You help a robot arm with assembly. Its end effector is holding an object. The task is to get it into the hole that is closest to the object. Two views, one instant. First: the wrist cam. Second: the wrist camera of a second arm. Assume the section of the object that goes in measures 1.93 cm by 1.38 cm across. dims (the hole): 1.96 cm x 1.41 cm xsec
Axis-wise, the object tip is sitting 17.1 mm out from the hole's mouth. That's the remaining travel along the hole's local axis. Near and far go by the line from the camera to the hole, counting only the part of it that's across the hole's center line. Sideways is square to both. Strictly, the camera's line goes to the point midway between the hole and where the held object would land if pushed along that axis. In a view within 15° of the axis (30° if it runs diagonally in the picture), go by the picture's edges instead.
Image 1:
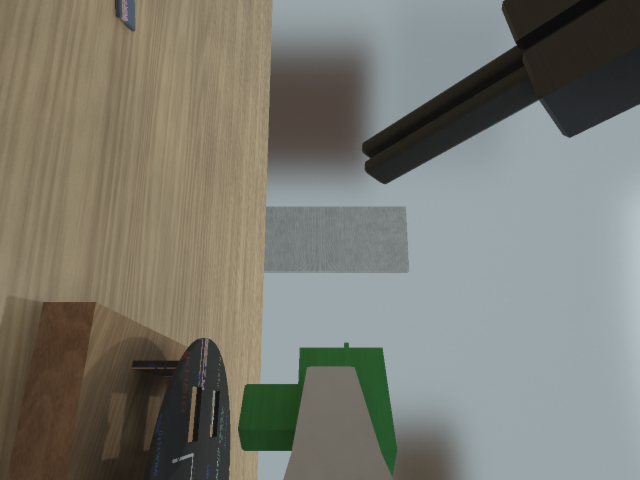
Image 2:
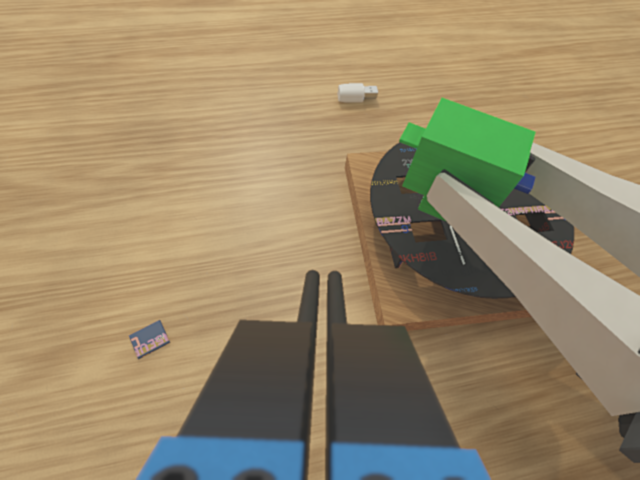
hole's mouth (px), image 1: [195, 413]
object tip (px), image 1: [243, 416]
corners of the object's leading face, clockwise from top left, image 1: [244, 385], [247, 405], [241, 449], [237, 429]
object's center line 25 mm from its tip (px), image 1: [309, 416]
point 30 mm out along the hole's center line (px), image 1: [276, 413]
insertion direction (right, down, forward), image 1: [-1.00, 0.00, 0.00]
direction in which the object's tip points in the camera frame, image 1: [-1.00, 0.00, 0.00]
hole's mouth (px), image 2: [428, 230]
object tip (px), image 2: [438, 207]
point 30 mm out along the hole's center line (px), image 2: [446, 199]
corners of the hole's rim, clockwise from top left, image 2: [409, 221], [441, 219], [448, 239], [415, 242]
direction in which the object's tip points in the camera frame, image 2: [-0.06, 0.51, 0.86]
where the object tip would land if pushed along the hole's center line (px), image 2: [428, 224]
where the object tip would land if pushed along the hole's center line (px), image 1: [197, 416]
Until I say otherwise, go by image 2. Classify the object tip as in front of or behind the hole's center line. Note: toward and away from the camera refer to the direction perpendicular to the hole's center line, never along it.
behind
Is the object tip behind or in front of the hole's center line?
behind
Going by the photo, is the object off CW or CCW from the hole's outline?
It's off 34° CW.
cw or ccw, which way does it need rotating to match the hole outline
ccw
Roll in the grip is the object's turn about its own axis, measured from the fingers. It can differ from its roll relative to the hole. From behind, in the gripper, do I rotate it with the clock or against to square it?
with
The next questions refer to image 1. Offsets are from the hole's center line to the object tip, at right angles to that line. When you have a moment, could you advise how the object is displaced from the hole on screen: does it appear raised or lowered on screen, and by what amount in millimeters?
Lowered, 1.0 mm
